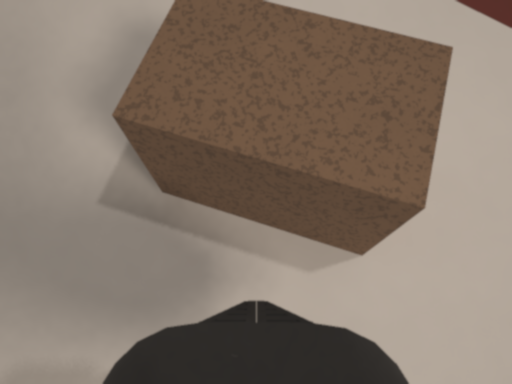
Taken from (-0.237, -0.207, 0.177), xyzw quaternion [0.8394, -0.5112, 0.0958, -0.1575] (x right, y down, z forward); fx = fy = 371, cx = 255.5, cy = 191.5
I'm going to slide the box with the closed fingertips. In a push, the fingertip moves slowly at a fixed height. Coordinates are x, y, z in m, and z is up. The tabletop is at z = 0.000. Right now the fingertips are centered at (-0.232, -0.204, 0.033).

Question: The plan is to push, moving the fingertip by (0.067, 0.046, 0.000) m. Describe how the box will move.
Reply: It slides, and turns clockwise by about 20° (seen from above).
